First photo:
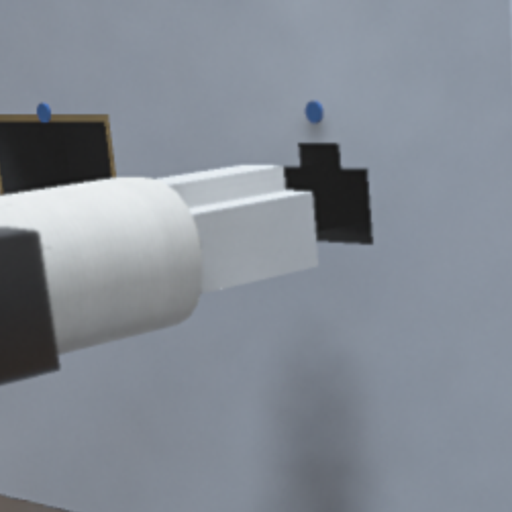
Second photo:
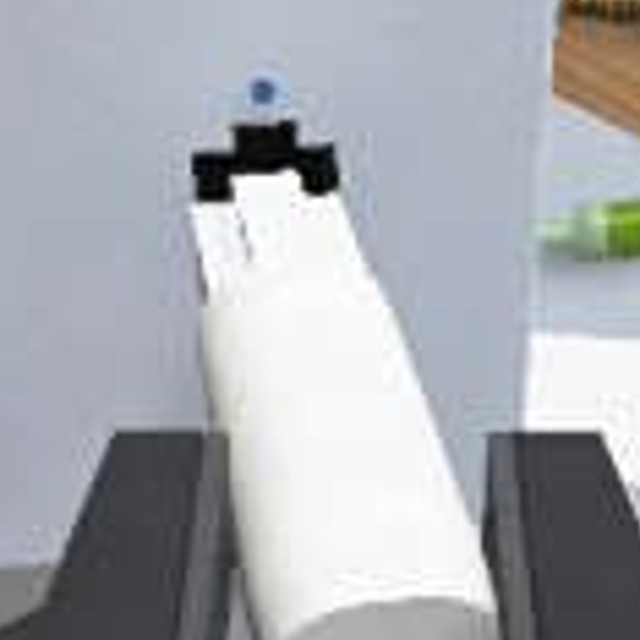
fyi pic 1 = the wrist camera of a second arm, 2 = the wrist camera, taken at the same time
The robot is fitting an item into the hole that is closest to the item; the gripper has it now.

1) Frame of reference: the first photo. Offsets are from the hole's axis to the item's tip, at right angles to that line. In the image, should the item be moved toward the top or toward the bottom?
Top
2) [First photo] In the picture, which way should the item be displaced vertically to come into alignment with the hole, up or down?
Up
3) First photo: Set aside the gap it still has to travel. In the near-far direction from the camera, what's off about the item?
It's too far from the camera.
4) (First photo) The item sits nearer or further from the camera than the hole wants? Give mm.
Further, 1 mm.
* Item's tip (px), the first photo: x=270, y=226
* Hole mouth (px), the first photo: x=323, y=204
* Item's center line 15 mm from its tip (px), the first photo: x=148, y=251
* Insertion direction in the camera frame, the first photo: [0.63, -0.31, 0.71]
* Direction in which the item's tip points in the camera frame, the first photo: [0.61, -0.31, 0.73]
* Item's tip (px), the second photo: x=266, y=236
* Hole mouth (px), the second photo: x=266, y=186
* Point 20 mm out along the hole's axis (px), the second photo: x=295, y=310
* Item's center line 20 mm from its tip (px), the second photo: x=303, y=370
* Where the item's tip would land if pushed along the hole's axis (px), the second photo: x=257, y=199
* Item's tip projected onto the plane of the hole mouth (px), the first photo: x=319, y=216
